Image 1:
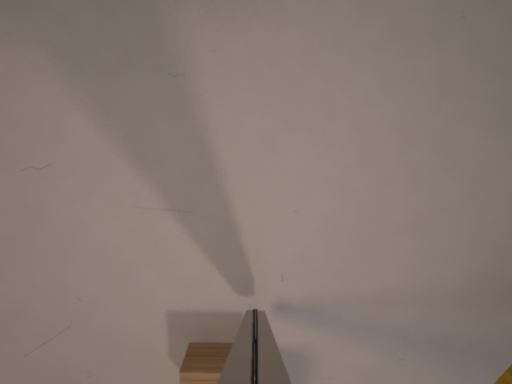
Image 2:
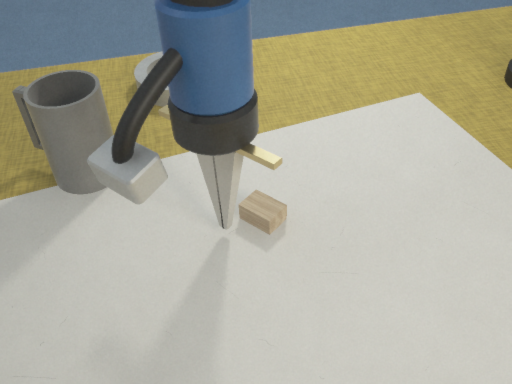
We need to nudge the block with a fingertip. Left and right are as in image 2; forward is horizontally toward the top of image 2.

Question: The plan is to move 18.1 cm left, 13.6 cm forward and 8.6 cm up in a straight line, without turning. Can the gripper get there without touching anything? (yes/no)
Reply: no
